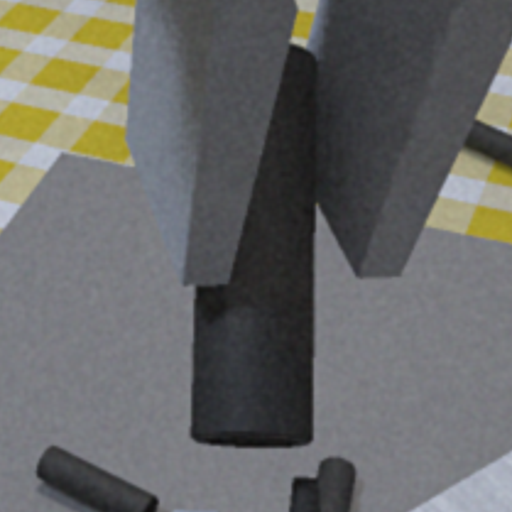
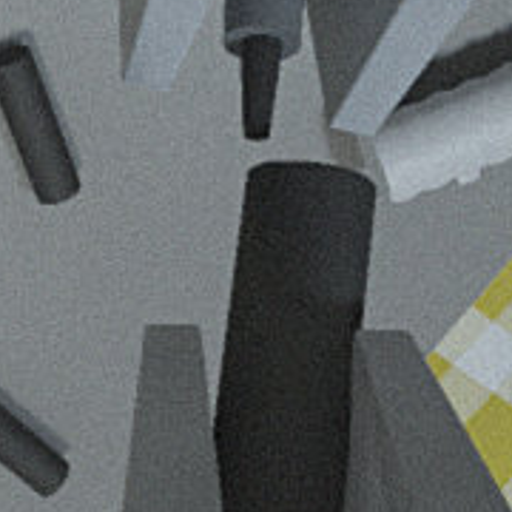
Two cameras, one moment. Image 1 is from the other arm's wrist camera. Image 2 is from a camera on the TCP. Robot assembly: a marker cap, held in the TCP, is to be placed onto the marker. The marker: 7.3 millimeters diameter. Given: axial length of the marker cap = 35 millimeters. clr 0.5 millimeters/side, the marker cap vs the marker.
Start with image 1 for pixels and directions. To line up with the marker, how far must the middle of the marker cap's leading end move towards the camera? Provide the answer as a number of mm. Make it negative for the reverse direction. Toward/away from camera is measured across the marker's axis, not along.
-1.1
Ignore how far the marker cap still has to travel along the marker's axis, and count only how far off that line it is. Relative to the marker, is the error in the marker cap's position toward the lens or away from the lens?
Toward the lens
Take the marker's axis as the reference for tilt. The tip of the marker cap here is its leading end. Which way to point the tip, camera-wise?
Away from the camera.
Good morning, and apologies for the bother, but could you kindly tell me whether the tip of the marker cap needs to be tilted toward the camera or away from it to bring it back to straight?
Away
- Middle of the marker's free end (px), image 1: (305, 477)
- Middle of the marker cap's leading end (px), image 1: (251, 442)
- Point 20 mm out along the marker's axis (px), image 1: (308, 246)
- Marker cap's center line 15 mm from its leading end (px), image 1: (254, 272)
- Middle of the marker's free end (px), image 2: (256, 135)
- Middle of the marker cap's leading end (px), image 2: (311, 178)
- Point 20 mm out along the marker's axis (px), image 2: (242, 374)
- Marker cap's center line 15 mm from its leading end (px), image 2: (289, 361)
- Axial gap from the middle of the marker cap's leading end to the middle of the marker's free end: 3.0 mm
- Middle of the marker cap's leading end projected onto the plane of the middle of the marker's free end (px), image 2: (312, 144)
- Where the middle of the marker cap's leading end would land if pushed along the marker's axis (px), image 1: (250, 477)
